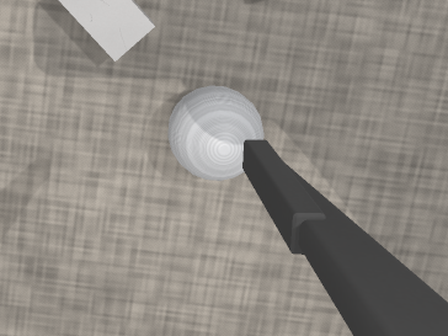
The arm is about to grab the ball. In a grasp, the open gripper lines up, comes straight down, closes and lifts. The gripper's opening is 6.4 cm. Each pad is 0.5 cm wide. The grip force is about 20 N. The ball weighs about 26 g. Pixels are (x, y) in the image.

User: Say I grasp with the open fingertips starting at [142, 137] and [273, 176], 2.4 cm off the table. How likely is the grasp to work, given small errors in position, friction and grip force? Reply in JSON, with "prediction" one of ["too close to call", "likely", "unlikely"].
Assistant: {"prediction": "too close to call"}
